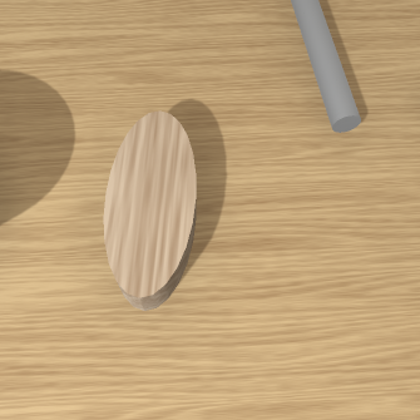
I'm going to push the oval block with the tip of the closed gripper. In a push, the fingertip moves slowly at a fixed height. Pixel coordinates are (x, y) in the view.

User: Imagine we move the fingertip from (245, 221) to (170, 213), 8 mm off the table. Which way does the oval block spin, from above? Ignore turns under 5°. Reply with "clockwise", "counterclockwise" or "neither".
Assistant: neither

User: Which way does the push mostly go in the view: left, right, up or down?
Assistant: left
